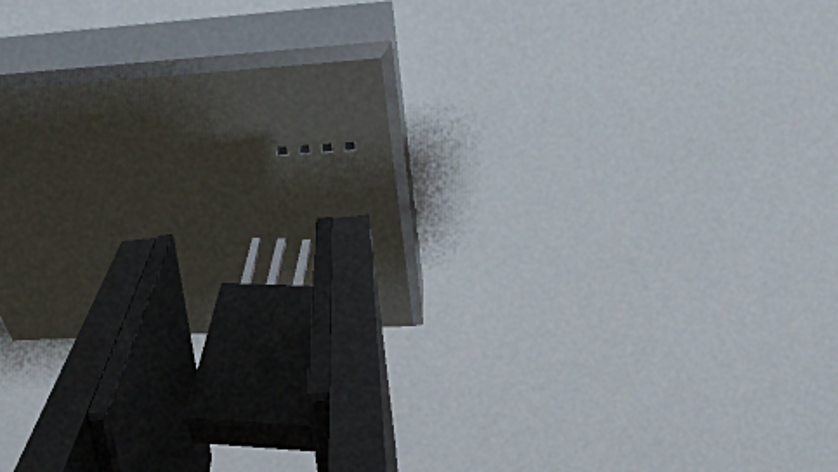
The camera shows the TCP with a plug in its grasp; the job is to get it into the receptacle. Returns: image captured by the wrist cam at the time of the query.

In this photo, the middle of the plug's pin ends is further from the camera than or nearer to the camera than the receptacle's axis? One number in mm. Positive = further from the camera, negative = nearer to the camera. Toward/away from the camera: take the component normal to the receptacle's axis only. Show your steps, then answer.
Tip at (294, 241), receptacle at (315, 149)
Gap along the axis ≈ 18.7 mm
Pushed straight in, it lands at (305, 117)
Its miss has a component of 31.0 px nearer to the camera
Scale that way ≈ 6.78 px/mm
Offset = 31.0 / 6.78 = 4.6 mm
Answer: -4.6
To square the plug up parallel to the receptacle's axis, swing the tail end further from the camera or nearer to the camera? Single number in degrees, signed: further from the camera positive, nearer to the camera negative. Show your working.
Tip at (294, 241)
20 mm back along its center line: (257, 403)
If it were straight, that would be at (279, 408)
The difference has a component of 1.6 px nearer to the camera
At about 6.72 px/mm, that's 1.6 / 6.72 = 0.2 mm
Its tail end leans asin(0.2 / 20) = 1° that way, so its tip points further from the camera
Answer: 1
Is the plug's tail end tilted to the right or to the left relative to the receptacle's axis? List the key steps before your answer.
Tip at (294, 241)
20 mm back along its center line: (257, 403)
If it were straight, that would be at (279, 408)
The difference has a component of 22.0 px to the left
At about 11.48 px/mm, that's 22.0 / 11.48 = 1.9 mm
Its tail end leans asin(1.9 / 20) = 5° that way, so its tip points to the right
Answer: left
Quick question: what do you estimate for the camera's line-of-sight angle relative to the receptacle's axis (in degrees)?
42 deg
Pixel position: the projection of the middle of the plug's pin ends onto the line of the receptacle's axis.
(305, 273)
